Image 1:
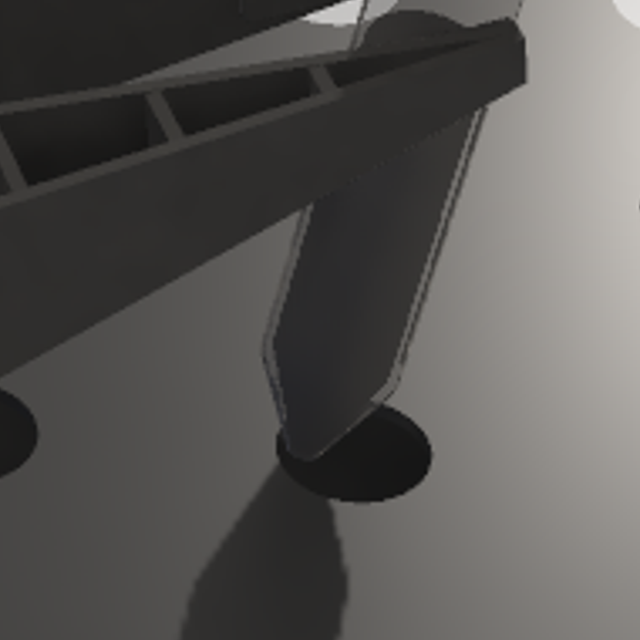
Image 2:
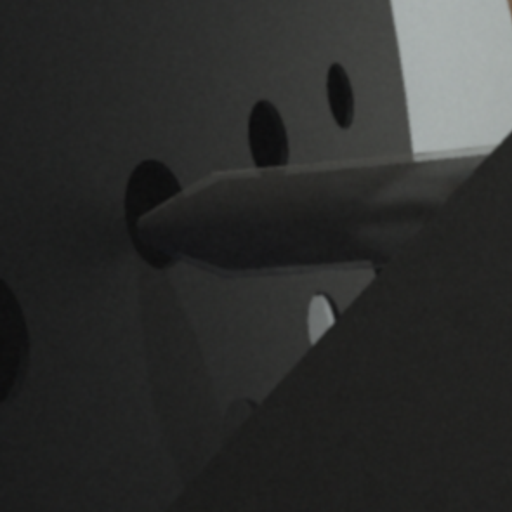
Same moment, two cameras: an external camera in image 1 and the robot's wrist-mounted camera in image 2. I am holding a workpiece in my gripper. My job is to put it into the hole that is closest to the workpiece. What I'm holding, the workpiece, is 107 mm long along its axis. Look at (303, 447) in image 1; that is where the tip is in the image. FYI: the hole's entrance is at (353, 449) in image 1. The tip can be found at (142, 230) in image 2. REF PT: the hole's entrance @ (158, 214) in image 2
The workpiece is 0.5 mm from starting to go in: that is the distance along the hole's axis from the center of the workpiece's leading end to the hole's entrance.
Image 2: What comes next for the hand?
Tilt the workpiece's rear end 9° toward the viewer, pivoting on its tip. Move the workpiece 2 mm toward the top of the picture and 5 mm away from the viewer. Then slide it straight in.
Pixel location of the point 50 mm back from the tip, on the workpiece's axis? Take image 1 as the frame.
(405, 118)
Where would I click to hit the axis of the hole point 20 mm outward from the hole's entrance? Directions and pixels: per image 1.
(368, 310)
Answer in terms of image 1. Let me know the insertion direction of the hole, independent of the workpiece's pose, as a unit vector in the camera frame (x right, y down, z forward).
[-0.03, 0.82, 0.58]
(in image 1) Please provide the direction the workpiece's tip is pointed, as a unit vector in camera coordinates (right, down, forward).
[-0.16, 0.76, 0.63]
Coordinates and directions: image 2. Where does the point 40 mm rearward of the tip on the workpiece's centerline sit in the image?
(386, 211)
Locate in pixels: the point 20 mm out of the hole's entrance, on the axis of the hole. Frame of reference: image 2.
(260, 202)
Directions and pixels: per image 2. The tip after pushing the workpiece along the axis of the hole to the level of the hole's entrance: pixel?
(140, 230)
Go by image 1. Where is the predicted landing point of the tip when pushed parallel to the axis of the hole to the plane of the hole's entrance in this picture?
(303, 451)
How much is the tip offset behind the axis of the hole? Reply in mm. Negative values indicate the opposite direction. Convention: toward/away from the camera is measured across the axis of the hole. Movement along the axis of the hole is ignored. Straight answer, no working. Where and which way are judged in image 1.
-1
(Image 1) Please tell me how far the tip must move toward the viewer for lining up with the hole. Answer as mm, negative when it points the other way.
-1
